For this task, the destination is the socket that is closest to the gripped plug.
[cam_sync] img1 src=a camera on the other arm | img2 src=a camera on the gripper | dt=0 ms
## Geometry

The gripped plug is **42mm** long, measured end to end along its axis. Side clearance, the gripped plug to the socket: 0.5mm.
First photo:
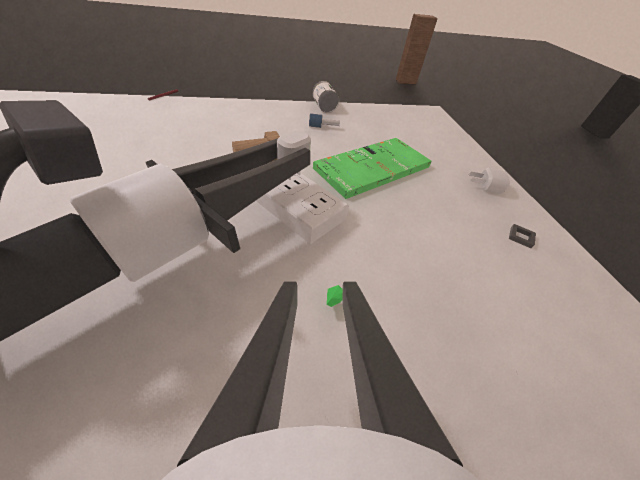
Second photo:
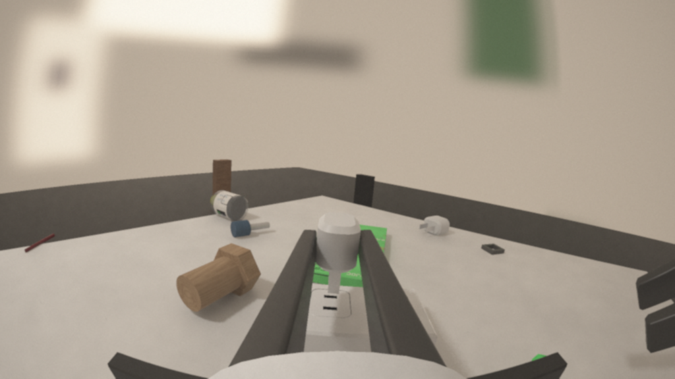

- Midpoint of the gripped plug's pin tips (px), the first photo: [293, 176]
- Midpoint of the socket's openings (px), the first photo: [292, 184]
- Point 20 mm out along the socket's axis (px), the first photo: [292, 167]
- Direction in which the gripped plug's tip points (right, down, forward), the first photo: [-0.10, 0.67, 0.73]
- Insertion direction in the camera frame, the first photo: [-0.10, 0.67, 0.73]
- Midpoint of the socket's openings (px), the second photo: [330, 302]
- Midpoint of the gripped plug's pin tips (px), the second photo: [333, 287]
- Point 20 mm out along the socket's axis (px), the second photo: [332, 273]
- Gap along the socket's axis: 10.7 mm
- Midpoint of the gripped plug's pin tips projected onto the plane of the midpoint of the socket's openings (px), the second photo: [332, 302]
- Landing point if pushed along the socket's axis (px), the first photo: [292, 185]
